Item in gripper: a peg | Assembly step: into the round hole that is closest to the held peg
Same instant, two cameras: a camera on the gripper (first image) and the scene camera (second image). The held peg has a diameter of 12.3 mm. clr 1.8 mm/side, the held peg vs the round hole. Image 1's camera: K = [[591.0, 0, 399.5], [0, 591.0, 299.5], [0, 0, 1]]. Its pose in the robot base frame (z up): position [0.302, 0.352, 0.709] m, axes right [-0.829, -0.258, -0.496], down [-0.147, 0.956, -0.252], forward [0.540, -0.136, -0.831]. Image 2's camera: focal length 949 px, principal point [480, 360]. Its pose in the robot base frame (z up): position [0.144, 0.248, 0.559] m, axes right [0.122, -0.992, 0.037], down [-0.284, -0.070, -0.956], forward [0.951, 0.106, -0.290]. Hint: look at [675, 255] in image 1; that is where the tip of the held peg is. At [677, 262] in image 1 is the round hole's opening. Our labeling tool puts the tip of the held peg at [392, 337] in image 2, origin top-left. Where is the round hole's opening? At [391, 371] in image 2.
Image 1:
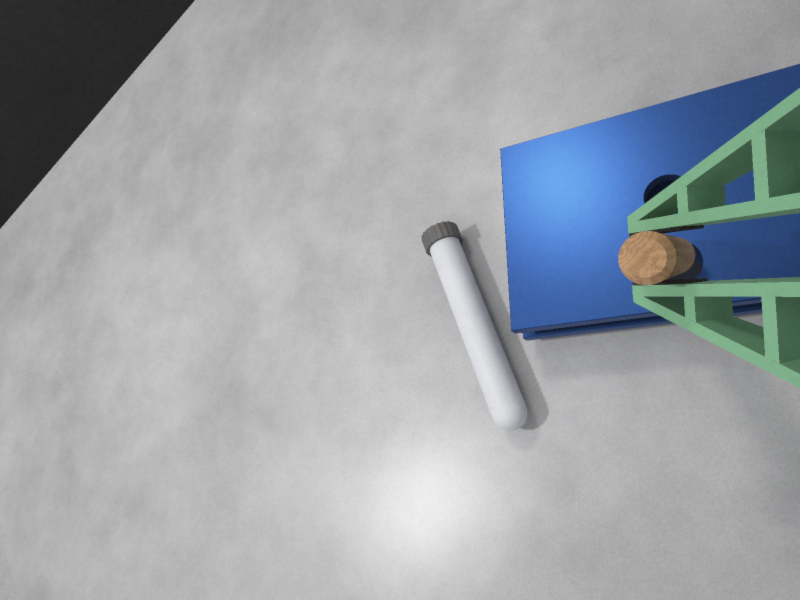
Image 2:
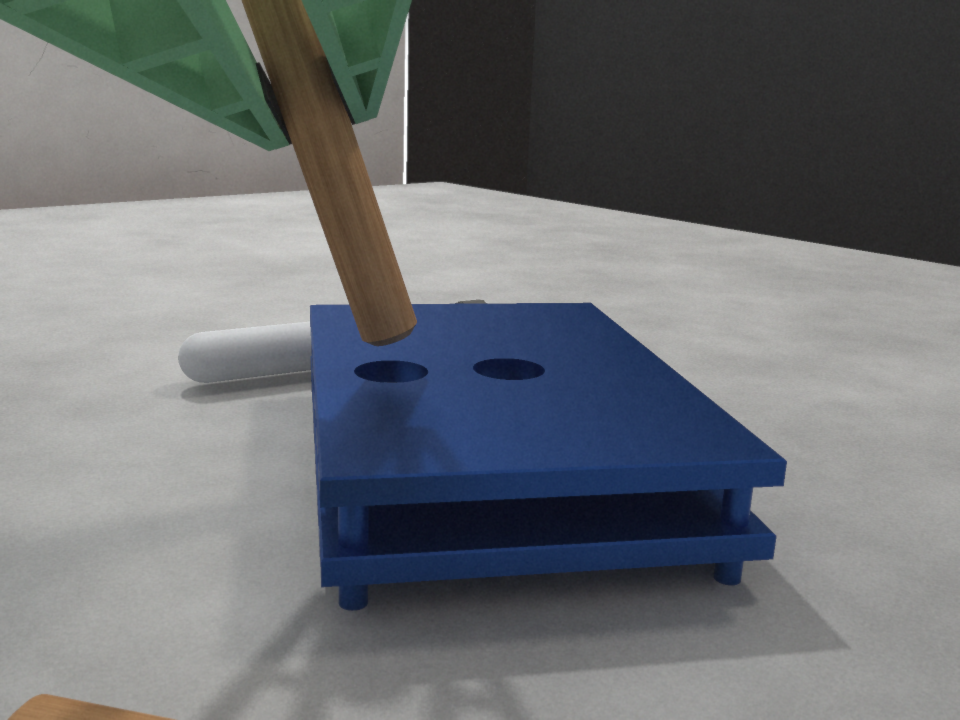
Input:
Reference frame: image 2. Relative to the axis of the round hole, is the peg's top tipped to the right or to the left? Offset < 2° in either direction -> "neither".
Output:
Left
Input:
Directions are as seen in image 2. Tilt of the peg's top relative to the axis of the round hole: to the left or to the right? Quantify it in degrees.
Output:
Left, 18.8°
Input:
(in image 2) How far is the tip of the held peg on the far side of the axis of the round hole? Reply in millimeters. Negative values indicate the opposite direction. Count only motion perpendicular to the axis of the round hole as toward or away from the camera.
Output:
0.0
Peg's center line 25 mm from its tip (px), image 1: [667, 256]
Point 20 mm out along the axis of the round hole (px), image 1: [670, 243]
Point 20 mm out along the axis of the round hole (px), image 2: [392, 279]
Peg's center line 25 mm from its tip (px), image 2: [353, 225]
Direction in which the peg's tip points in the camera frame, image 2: [0.29, 0.91, 0.31]
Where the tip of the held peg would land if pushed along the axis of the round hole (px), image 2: [391, 371]
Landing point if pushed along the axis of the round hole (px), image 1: [677, 262]
